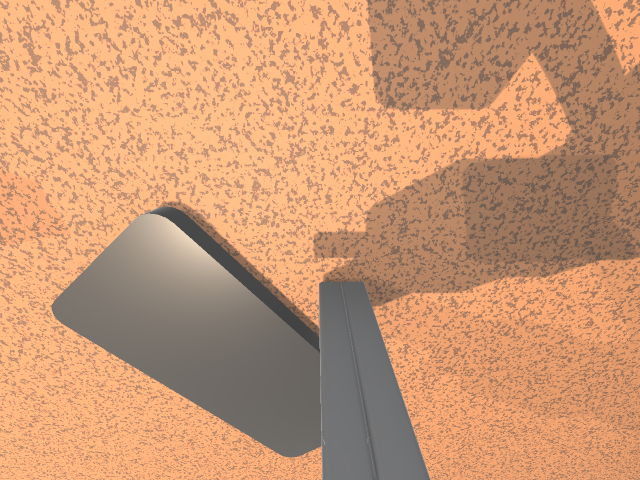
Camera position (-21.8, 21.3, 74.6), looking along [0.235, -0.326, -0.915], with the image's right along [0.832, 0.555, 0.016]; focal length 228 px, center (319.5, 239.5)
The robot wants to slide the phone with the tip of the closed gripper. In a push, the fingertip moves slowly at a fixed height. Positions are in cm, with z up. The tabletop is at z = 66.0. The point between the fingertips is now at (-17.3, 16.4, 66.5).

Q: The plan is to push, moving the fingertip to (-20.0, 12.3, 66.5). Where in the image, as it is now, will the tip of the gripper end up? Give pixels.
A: (243, 336)

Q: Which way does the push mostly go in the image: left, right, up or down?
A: left

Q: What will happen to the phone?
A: It slides, and turns counterclockwise by about 15° (seen from above).
